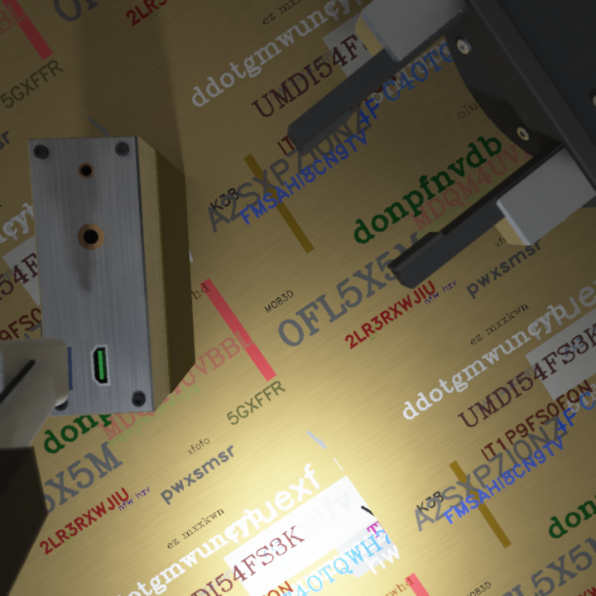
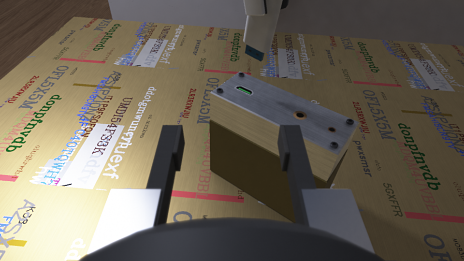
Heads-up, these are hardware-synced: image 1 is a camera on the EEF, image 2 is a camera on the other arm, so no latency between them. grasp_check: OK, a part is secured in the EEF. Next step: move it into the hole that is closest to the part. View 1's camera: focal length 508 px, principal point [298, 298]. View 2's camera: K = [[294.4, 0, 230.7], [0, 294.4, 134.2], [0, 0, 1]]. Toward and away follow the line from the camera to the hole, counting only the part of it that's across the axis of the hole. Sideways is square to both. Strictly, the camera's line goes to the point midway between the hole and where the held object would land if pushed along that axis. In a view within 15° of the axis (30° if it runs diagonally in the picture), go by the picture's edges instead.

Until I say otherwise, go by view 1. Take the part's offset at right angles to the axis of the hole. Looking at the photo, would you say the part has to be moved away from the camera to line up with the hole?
Yes
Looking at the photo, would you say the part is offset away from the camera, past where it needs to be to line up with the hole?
No
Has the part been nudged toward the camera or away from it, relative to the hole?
Toward it
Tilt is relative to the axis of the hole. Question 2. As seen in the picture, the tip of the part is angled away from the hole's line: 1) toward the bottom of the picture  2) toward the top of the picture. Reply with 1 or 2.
1
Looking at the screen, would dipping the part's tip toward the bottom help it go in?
No
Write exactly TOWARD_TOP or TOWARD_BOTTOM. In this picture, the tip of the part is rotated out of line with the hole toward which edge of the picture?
TOWARD_BOTTOM
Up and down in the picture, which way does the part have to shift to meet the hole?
Down
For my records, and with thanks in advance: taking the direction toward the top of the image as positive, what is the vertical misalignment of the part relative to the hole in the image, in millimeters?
+5.2 mm
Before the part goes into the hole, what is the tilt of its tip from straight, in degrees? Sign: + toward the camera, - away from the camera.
-6°
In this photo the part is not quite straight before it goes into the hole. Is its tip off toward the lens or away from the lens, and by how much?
Away from the lens, 6°
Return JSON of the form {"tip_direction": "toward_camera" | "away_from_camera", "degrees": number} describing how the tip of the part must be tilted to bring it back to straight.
{"tip_direction": "toward_camera", "degrees": 6}
